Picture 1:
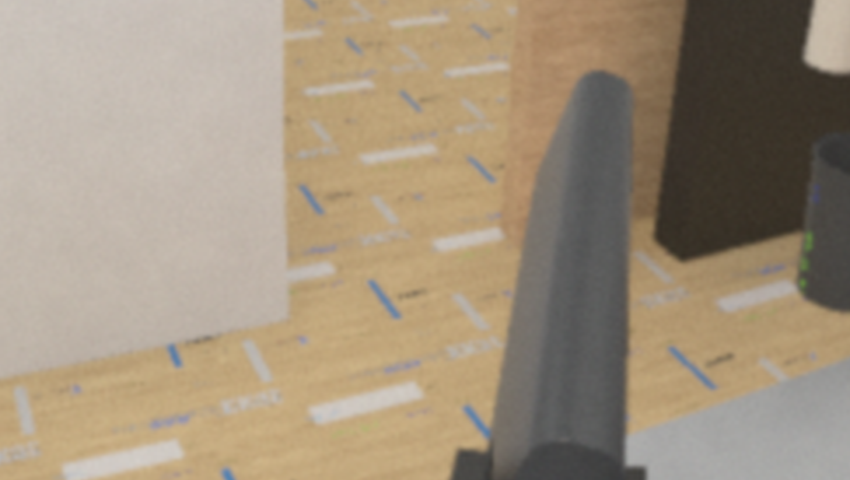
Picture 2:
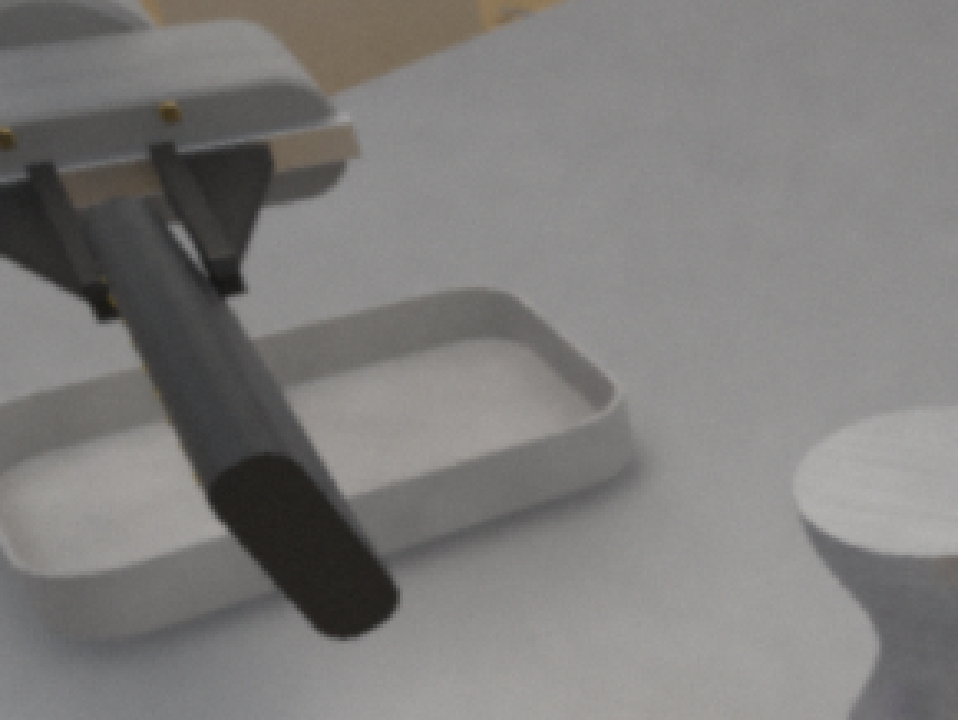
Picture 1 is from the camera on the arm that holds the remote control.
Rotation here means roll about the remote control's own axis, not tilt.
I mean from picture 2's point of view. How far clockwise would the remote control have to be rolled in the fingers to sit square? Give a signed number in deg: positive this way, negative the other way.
17
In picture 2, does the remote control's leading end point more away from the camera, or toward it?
Toward
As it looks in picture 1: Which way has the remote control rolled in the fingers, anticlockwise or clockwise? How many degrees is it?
17 degrees clockwise
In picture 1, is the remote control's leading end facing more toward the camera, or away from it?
Away
